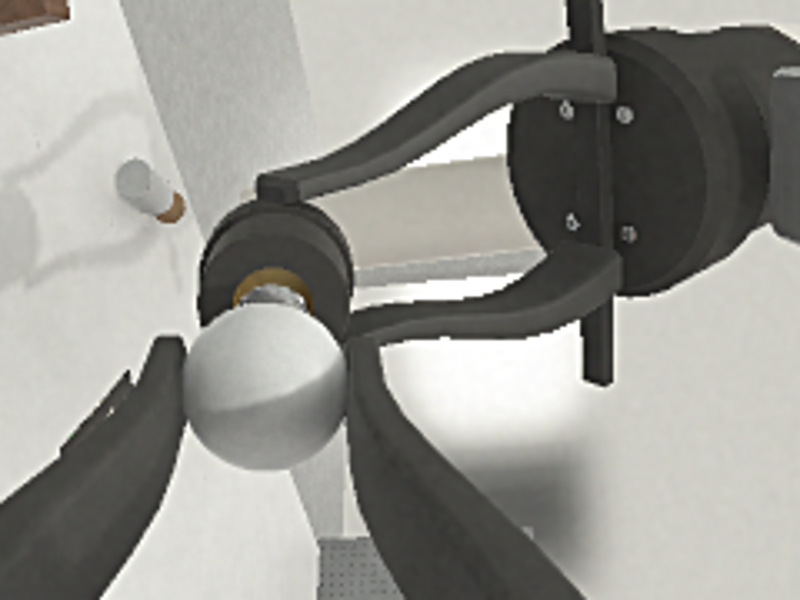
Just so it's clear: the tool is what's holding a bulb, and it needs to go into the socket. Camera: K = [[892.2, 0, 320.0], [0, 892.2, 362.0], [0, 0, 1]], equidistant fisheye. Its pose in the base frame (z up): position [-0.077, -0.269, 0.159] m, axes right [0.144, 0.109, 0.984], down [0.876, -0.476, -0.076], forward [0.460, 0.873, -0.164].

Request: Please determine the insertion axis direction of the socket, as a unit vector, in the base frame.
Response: [0.08, 0.99, -0.14]
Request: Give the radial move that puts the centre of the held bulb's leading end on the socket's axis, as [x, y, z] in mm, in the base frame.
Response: [-0.6, 0.1, 0.1]
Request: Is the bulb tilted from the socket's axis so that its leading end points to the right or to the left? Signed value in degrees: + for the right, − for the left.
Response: 0
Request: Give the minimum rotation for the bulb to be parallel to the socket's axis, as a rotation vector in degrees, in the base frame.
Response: [0, 0, 0]
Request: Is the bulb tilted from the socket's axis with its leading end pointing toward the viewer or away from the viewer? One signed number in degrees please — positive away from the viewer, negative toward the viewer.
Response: 0
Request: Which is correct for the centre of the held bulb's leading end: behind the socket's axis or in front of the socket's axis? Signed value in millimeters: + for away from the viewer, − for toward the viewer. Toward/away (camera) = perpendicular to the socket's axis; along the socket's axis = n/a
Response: 0.6
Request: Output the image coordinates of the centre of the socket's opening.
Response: (273, 306)
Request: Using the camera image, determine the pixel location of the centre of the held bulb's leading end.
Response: (272, 319)
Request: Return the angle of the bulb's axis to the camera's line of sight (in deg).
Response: 20 deg
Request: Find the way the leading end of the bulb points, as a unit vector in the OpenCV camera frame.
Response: [-0.01, -0.39, 0.92]
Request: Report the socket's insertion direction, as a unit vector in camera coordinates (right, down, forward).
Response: [-0.02, -0.39, 0.92]
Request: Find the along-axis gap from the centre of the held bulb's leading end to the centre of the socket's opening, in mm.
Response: 5.1 mm
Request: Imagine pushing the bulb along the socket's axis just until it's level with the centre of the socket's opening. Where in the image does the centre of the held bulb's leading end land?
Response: (273, 309)
